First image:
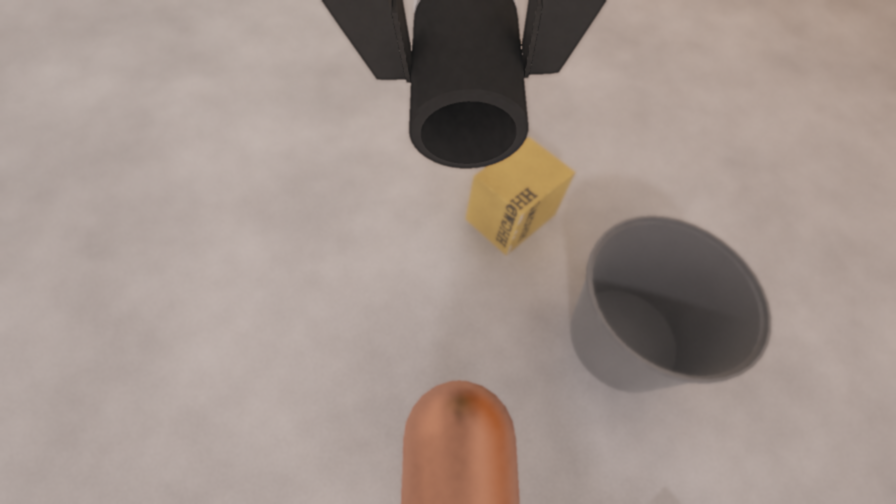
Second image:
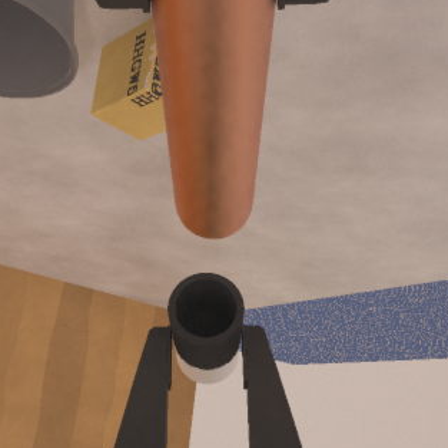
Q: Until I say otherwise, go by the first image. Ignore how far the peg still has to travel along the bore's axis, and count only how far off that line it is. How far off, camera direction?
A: 6.0 mm too far from the camera.

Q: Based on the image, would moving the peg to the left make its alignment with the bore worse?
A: Yes

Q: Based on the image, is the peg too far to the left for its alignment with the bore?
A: Yes
